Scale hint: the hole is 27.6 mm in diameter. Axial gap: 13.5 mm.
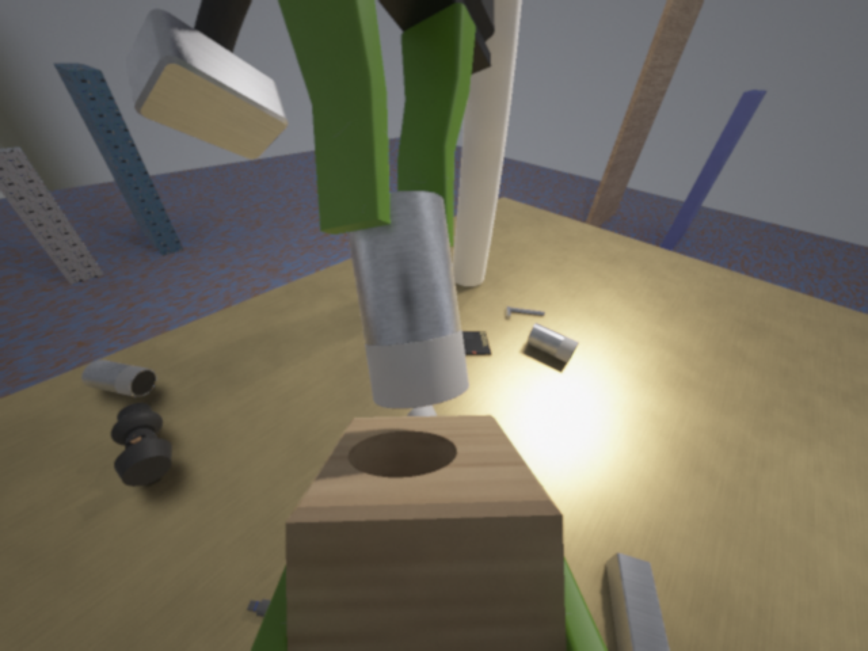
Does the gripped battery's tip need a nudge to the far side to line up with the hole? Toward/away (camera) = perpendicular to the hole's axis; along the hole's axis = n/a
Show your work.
Leading end at [421, 392], hole at [403, 450]
Gap along the axis ≈ 13.5 mm
Pushed straight in, it lands at [422, 442]
Its miss has a component of 7.5 px to the far side
Scale that way ≈ 1.56 px/mm
Offset = 7.5 / 1.56 = 4.8 mm
Final answer: no

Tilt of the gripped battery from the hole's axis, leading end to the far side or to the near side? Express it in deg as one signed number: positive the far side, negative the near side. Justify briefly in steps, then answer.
Leading end at [421, 392]
50 mm back along its center line: [394, 207]
If it were straight, that would be at [418, 207]
The difference has a component of 2.3 px to the near side
At about 1.19 px/mm, that's 2.3 / 1.19 = 1.9 mm
Its rear end leans asin(1.9 / 50) = 2° that way, so its leading end points to the far side
Final answer: 2

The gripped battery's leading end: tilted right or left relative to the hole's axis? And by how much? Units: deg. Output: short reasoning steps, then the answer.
Leading end at [421, 392]
50 mm back along its center line: [394, 207]
If it were straight, that would be at [418, 207]
The difference has a component of 23.4 px left
At about 3.74 px/mm, that's 23.4 / 3.74 = 6.3 mm
Its rear end leans asin(6.3 / 50) = 7° that way, so its leading end points right
Final answer: 7° right
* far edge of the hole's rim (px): [404, 430]
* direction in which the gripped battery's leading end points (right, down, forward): [0.14, 0.99, 0.04]
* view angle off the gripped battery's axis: 74°
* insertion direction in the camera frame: [0.02, 1.00, 0.00]
